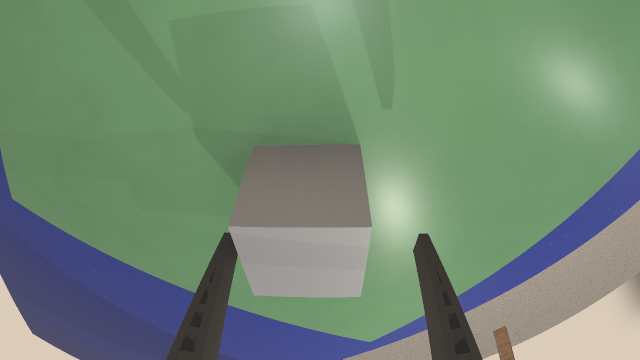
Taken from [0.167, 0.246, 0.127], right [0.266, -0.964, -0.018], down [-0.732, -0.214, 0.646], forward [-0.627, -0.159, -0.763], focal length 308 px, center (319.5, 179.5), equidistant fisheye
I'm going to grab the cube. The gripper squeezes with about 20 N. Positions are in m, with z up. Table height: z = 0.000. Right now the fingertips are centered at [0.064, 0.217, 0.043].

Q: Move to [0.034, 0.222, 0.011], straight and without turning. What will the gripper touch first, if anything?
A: Nothing

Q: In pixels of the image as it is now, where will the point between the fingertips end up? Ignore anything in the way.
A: [301, 228]

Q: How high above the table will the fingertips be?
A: 0.011 m
